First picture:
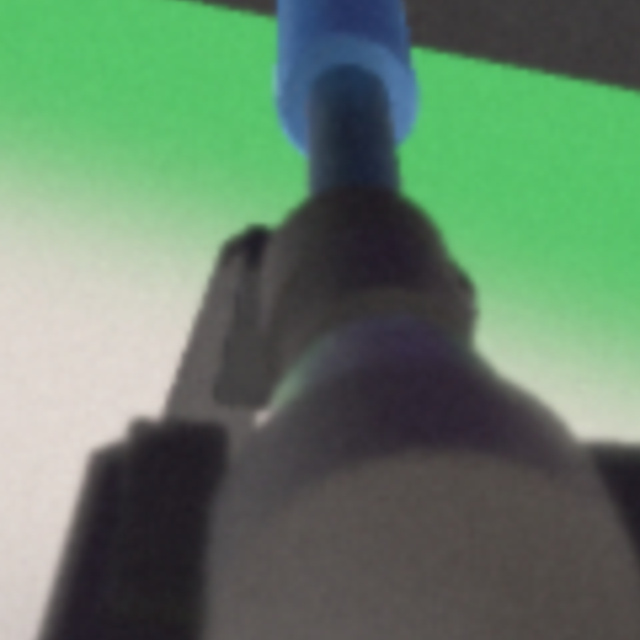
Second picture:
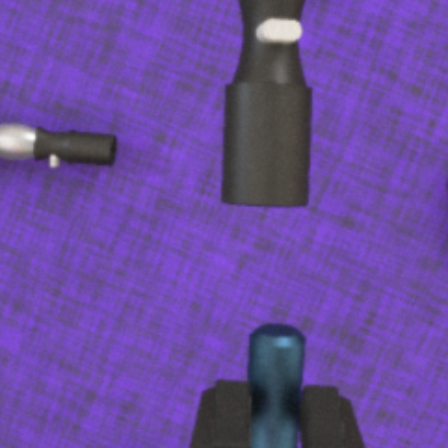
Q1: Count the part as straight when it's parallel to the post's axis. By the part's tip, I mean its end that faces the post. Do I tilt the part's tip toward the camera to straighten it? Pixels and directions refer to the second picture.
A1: No.
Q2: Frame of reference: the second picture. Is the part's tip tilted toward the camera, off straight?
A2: Yes.
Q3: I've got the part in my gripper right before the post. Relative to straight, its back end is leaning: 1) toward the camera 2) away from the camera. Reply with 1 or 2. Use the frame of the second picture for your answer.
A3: 2
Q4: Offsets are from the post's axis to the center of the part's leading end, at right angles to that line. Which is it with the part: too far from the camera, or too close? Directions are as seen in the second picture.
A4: Too far from the camera, 8 mm.
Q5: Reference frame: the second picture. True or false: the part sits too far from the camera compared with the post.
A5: True
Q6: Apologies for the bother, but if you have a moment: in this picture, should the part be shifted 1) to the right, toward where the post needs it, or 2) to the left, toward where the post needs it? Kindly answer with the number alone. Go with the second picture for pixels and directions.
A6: 1
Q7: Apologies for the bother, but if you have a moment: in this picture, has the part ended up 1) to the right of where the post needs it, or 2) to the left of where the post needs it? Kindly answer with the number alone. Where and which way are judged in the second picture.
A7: 2
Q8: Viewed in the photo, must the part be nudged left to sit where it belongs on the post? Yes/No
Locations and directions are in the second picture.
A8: No
